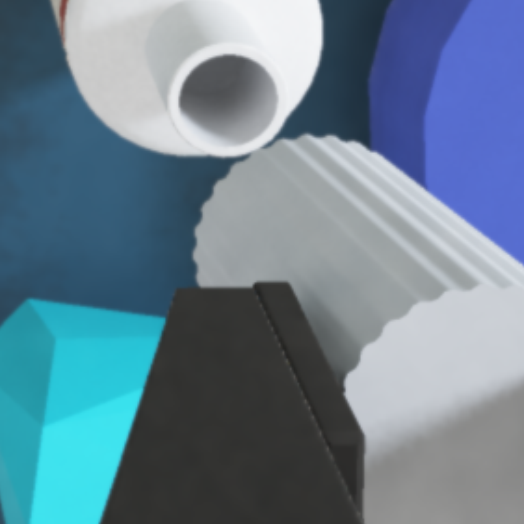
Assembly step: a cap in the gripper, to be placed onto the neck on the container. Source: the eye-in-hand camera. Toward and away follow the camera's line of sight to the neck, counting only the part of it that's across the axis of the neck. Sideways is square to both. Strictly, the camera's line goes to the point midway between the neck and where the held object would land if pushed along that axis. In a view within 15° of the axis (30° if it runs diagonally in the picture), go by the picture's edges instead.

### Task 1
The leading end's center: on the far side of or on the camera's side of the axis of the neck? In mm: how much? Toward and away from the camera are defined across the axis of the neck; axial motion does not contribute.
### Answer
Camera's side, 0.4 mm
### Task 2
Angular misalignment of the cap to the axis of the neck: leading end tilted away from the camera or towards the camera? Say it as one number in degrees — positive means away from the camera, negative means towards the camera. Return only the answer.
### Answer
1
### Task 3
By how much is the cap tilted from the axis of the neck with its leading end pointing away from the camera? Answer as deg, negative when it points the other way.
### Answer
1
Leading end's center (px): [308, 247]
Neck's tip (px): [228, 100]
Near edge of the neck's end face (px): [200, 50]
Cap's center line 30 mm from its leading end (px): [478, 424]
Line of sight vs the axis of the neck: 21 deg
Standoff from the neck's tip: 35.0 mm
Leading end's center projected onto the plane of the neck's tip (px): [226, 96]
